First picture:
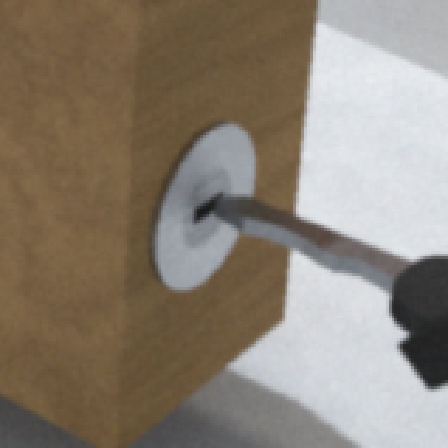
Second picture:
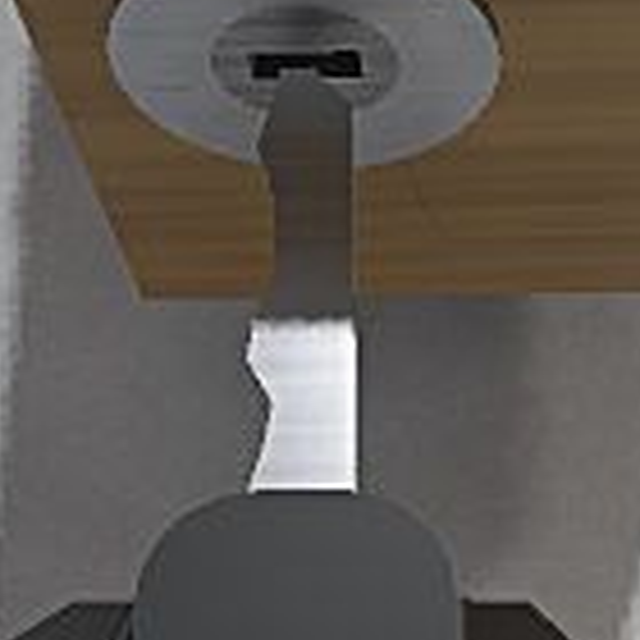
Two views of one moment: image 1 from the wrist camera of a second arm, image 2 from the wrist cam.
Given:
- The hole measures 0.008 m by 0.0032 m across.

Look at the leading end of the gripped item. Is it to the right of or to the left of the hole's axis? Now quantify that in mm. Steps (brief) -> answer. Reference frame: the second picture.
Leading end at x=298, y=78, hole at x=305, y=64
Gap along the axis ≈ 2.1 mm
Pushed straight in, it lands at x=299, y=53
Its miss has a component of 6.4 px to the left
Scale that way ≈ 14.08 px/mm
Offset = 6.4 / 14.08 = 0.5 mm
Answer: left, 0.5 mm
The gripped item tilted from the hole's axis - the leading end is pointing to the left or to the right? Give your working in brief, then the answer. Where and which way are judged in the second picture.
Leading end at x=298, y=78
30 mm back along its center line: x=297, y=477
If it were straight, that would be at x=282, y=472
The difference has a component of 15.4 px to the right
At about 15.56 px/mm, that's 15.4 / 15.56 = 1.0 mm
Its rear end leans asin(1.0 / 30) = 2° that way, so its leading end points to the left
Answer: left
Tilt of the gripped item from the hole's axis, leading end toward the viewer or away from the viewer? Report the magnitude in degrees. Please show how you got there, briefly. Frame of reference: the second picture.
If it were straight, the gripped item would be seen about 56° from end-on
It's seen about 57° from end-on
Its rear end leans 57 - 56 = 1° away from the viewer, so its leading end points toward the viewer
Answer: toward, 1 degree
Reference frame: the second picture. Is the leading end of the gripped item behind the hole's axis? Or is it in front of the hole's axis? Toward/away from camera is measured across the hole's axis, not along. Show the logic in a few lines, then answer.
The second picture: leading end at x=298, y=78, hole at x=305, y=64
The first picture: leading end at x=218, y=205, hole at x=207, y=208
Let g be the gap along the axis, d the offset away from the second picture's camera, and s the offset to the right in the second picture
s ≈ -0.5 mm
In the second picture it looks 1.0 mm out along the axis: 0.82 g + 0.57 d = 1.0
In the first picture it looks -1.0 mm across the axis (down is positive): 0.91 d - 0.42 s = -1.0
Solving: g = 2.1 mm, d = -1.3 mm
Answer: in front
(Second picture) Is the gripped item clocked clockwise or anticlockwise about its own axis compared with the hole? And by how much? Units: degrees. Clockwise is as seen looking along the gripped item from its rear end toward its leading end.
clockwise, 2 degrees
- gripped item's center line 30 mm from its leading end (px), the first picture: x=393, y=276
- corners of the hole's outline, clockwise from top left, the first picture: x=194, y=208, x=222, y=190, x=220, y=207, x=192, y=226
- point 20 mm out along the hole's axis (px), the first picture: x=318, y=251
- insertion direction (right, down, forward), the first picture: [-0.77, -0.28, 0.58]
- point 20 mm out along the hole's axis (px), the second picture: x=295, y=313
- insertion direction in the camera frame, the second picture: [0.00, -0.93, 0.37]
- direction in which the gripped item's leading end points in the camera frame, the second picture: [-0.03, -0.94, 0.34]
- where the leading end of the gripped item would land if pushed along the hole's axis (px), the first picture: x=207, y=201
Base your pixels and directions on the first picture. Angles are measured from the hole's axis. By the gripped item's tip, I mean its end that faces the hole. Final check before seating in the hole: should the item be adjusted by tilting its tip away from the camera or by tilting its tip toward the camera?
It should be adjusted by tilting its tip 2° away from the camera.
